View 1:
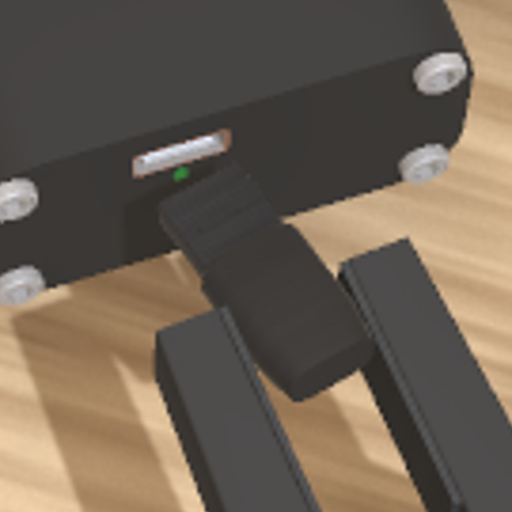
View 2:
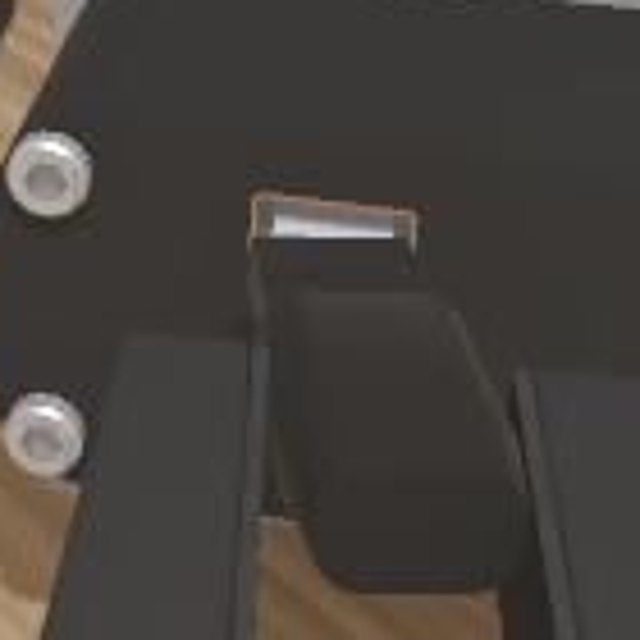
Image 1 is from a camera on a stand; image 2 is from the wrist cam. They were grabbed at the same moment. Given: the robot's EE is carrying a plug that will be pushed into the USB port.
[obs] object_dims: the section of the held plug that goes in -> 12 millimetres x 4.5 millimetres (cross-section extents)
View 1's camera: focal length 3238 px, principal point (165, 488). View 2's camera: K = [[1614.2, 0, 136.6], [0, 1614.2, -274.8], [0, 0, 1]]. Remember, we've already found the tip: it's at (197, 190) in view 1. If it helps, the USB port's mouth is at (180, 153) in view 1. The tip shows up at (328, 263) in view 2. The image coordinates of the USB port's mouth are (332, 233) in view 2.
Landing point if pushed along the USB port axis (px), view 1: (180, 148)
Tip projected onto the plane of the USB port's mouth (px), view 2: (333, 217)
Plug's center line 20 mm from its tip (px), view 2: (380, 414)
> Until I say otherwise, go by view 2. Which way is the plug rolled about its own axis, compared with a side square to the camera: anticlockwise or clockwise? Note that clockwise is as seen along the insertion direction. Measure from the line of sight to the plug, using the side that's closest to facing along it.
Clockwise
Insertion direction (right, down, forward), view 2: [0.18, -0.24, 0.95]
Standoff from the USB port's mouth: 6.5 mm
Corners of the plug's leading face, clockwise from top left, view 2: (251, 234), (408, 236), (404, 291), (248, 290)
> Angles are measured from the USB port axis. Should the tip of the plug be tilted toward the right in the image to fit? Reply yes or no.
yes
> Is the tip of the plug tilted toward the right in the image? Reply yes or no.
no
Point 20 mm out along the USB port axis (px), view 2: (313, 392)
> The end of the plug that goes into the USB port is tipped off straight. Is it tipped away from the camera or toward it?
away
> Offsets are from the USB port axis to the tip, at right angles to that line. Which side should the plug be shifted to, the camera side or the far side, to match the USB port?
The far side, 1.4 mm.
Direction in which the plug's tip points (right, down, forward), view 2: [-0.05, -0.16, 0.99]
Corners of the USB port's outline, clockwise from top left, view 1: (135, 157), (226, 130), (225, 149), (135, 176)
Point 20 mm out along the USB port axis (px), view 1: (231, 285)
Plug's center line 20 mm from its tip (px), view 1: (281, 303)
